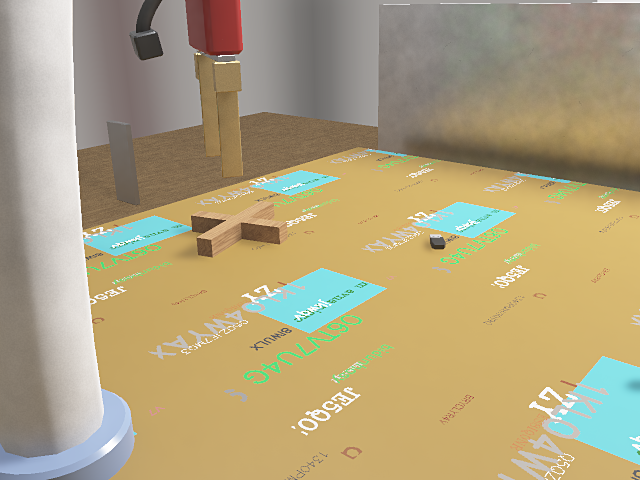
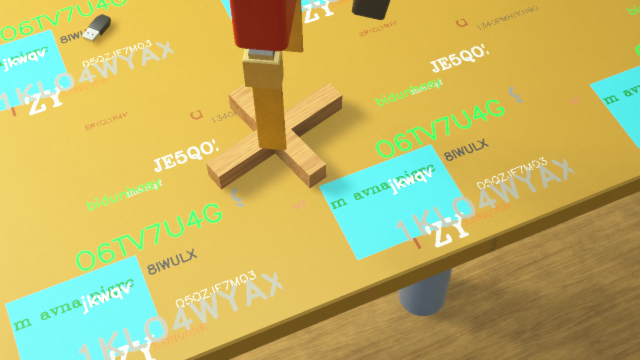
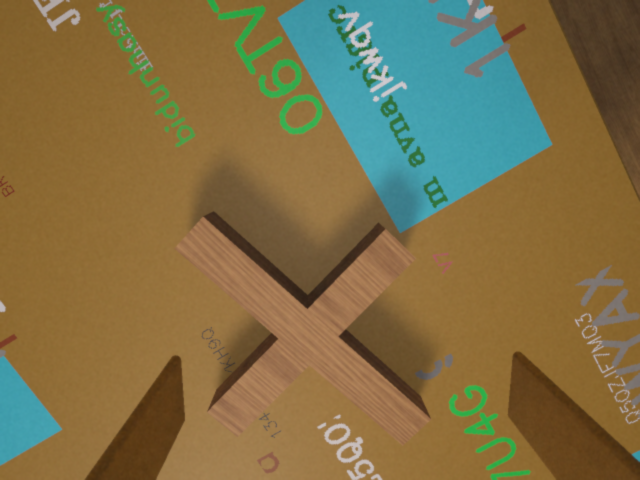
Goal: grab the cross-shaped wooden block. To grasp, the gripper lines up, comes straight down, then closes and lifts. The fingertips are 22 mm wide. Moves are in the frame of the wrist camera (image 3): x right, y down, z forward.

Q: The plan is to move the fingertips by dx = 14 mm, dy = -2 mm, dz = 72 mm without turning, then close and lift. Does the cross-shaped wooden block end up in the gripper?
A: No.

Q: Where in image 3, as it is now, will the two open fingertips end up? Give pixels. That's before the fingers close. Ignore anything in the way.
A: (263, 330) and (472, 328)

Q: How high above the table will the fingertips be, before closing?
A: 8 mm
